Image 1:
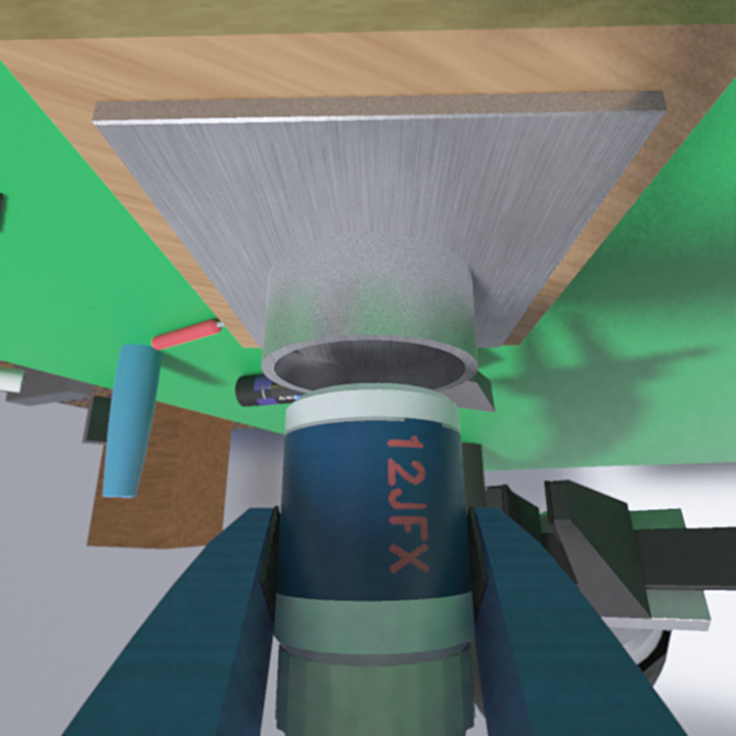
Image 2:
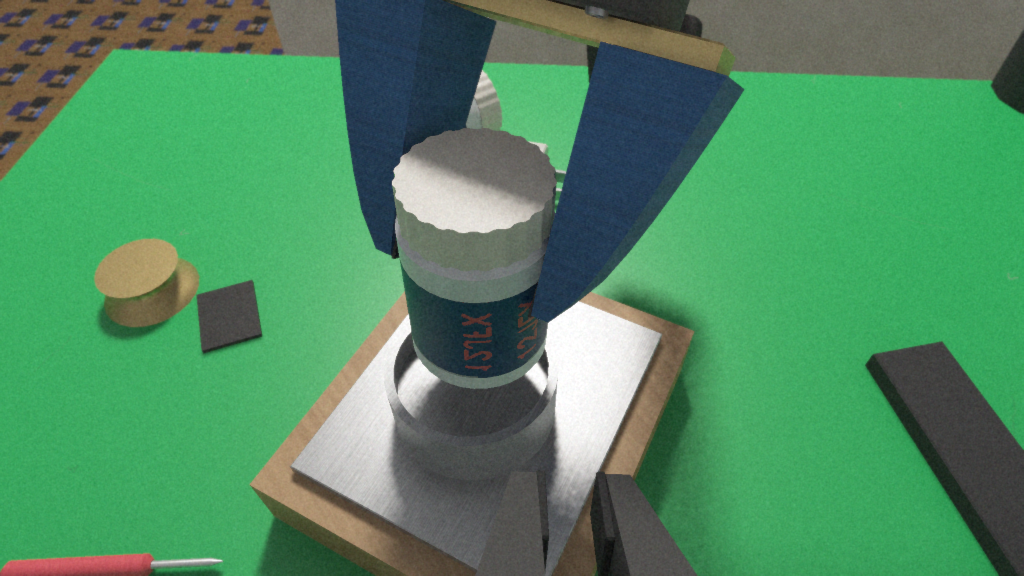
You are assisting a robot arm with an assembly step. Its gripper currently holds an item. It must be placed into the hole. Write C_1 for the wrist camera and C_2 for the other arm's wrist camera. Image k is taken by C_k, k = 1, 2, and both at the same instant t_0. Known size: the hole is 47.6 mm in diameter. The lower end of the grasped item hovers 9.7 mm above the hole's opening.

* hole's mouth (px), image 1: (370, 373)
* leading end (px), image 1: (372, 406)
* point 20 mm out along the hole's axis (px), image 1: (369, 453)
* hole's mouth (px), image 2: (471, 365)
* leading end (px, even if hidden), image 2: (480, 335)
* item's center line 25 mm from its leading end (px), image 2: (478, 279)
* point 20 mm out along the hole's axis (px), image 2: (467, 327)
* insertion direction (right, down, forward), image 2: [0.01, 0.64, 0.77]
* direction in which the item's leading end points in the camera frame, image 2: [-0.02, 0.66, 0.75]
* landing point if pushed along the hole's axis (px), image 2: (481, 353)
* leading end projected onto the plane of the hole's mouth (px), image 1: (372, 367)

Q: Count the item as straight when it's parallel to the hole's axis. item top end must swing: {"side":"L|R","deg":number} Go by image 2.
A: {"side":"L","deg":2}

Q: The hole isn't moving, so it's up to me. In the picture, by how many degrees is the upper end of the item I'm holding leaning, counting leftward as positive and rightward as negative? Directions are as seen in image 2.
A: -2°

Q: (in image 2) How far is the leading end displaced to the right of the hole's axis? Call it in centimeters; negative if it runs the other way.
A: 0.36

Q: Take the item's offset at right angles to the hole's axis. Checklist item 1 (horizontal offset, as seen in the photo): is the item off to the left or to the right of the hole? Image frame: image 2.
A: Right

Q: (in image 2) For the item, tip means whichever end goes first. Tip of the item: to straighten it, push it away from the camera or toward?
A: Away

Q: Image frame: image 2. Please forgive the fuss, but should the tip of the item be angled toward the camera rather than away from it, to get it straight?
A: No

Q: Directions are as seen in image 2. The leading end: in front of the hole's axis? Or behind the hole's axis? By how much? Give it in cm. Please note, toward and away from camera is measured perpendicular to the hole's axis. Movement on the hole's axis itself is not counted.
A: 0.39 cm behind

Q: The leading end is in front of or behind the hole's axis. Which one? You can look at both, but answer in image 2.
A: behind

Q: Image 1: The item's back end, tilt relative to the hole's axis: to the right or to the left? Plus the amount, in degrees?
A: 0°

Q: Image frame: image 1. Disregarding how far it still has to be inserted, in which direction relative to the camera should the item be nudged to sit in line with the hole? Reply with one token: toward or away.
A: away

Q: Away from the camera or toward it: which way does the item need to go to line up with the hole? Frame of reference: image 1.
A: away
